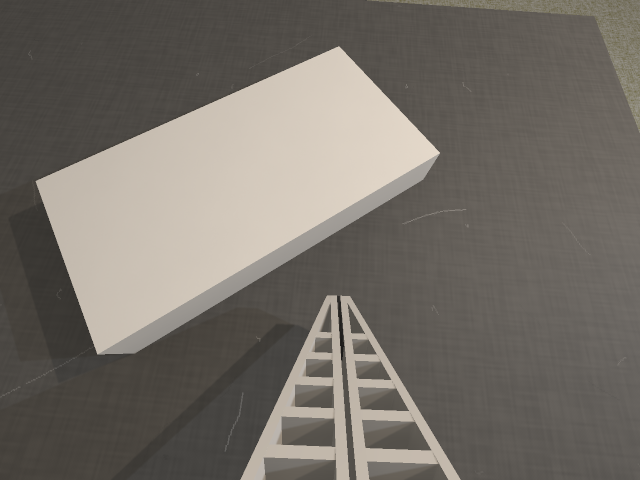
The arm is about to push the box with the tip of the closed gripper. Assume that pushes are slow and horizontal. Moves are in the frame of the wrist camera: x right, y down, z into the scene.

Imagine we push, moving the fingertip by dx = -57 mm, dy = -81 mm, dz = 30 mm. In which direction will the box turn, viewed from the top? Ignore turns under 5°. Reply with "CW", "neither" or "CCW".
neither
